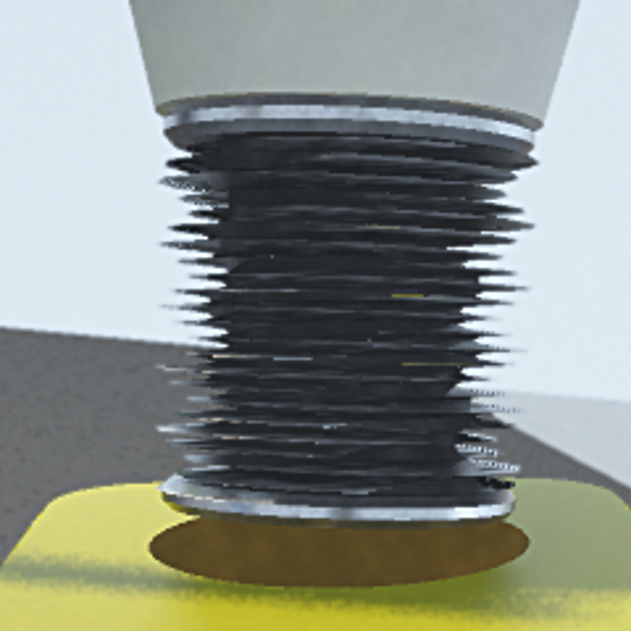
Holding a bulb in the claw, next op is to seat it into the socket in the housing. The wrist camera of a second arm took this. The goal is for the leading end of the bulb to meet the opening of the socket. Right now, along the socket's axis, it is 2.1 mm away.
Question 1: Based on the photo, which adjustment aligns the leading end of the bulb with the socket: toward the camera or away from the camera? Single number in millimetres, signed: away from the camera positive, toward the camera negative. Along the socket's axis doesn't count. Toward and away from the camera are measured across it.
0.0
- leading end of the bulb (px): (338, 511)
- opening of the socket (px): (339, 540)

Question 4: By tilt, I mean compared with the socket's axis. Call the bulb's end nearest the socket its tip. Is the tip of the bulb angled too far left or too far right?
Too far left

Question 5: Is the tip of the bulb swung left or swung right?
It's swung left.
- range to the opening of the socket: 12.4 cm
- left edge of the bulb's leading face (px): (172, 505)
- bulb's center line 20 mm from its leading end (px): (347, 214)

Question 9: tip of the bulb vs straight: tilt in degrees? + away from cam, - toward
-7°

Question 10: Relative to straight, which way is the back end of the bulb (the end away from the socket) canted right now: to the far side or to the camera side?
Far side
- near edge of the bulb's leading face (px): (340, 528)

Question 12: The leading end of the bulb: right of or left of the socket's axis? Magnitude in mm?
0.0 mm
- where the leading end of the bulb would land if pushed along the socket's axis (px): (339, 540)
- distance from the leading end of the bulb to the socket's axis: 0.0 mm
